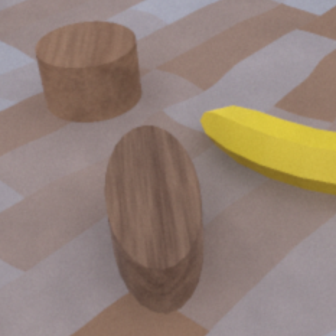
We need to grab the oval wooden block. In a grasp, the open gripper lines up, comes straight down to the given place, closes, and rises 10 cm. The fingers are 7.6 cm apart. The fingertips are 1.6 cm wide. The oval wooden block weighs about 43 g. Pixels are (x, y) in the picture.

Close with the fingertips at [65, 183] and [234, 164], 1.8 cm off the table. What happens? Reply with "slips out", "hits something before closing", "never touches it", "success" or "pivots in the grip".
success
